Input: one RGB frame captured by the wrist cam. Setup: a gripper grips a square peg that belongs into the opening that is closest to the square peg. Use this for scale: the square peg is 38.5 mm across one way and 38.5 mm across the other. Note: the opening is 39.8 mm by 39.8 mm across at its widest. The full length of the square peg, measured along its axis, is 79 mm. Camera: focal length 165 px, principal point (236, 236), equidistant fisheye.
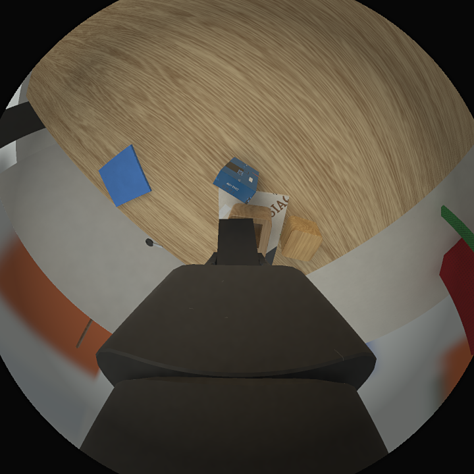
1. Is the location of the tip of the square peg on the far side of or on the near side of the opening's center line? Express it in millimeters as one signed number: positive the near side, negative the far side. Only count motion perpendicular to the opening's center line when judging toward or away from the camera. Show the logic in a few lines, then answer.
Leading end at (235, 230), opening at (245, 234)
Gap along the axis ≈ 11.7 mm
Pushed straight in, it lands at (237, 224)
Its miss has a component of 7.9 px to the near side
Scale that way ≈ 0.63 px/mm
Offset = 7.9 / 0.63 = 12.5 mm
Answer: 12.5

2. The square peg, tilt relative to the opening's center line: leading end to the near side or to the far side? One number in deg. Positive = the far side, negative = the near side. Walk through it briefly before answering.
Leading end at (235, 230)
30 mm back along its center line: (236, 250)
If it were straight, that would be at (231, 245)
The difference has a component of 3.6 px to the far side
At about 0.68 px/mm, that's 3.6 / 0.68 = 5.3 mm
Its back end leans asin(5.3 / 30) = 10° that way, so its leading end points to the near side
Answer: -10

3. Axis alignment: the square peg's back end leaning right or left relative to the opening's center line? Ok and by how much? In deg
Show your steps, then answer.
Leading end at (235, 230)
30 mm back along its center line: (236, 250)
If it were straight, that would be at (231, 245)
The difference has a component of 6.2 px right
At about 0.92 px/mm, that's 6.2 / 0.92 = 6.7 mm
Its back end leans asin(6.7 / 30) = 13° that way, so its leading end points left
Answer: Right, 13°

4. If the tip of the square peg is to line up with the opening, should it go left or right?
Right
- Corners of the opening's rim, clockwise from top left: (231, 220), (262, 224), (258, 248), (230, 244)
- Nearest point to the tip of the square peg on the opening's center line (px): (244, 240)
